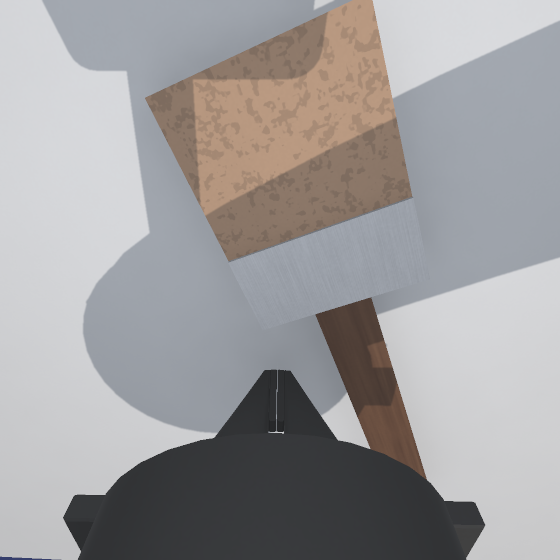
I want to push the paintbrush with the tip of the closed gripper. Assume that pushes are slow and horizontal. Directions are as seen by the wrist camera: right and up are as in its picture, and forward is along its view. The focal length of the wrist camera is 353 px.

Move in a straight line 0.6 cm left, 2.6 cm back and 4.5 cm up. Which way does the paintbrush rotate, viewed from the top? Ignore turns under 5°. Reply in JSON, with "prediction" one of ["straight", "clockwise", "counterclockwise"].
{"prediction": "clockwise"}
